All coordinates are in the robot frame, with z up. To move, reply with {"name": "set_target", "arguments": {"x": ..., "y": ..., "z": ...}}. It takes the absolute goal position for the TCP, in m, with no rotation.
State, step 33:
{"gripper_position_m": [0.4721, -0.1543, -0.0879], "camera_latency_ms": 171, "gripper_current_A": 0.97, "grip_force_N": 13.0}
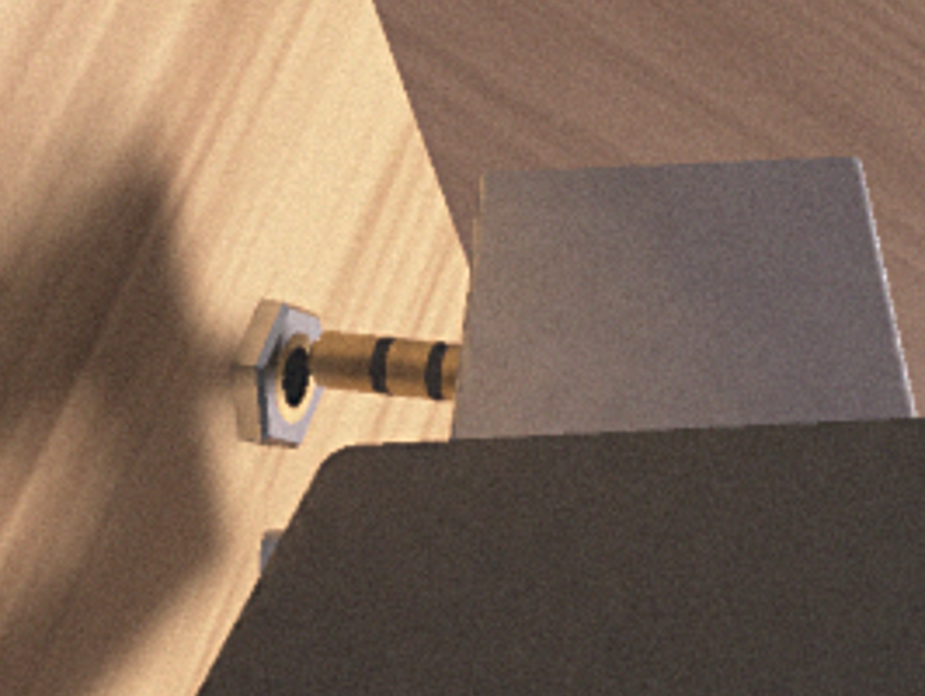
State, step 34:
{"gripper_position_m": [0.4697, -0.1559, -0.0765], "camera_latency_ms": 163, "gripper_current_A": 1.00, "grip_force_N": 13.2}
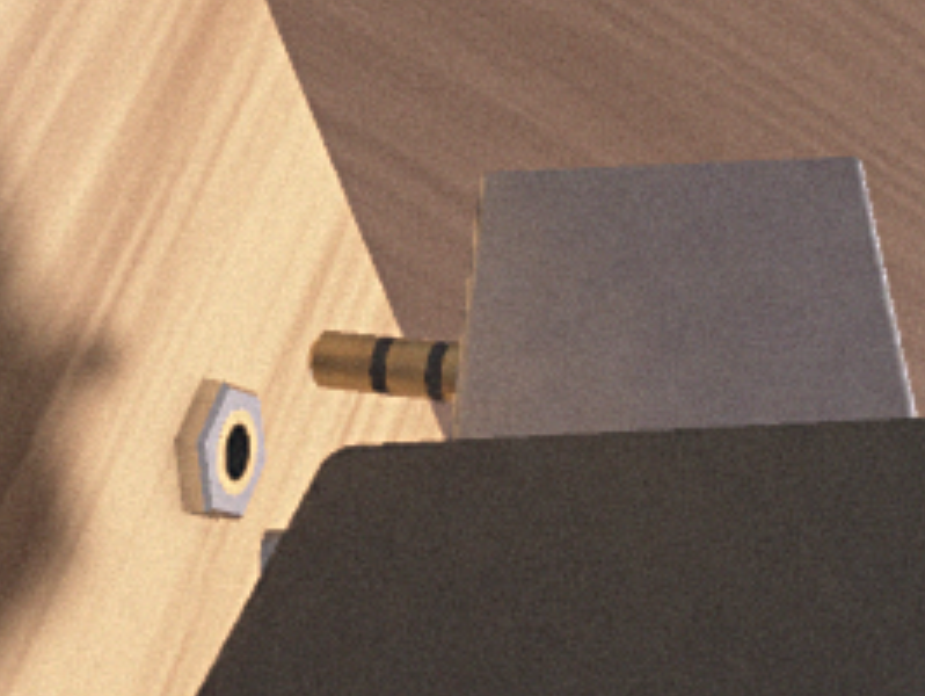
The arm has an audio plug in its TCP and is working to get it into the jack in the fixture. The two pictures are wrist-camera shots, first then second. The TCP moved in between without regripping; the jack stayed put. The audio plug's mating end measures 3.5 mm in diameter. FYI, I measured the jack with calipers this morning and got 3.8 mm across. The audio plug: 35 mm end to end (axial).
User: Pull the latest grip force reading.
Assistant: 13.2 N
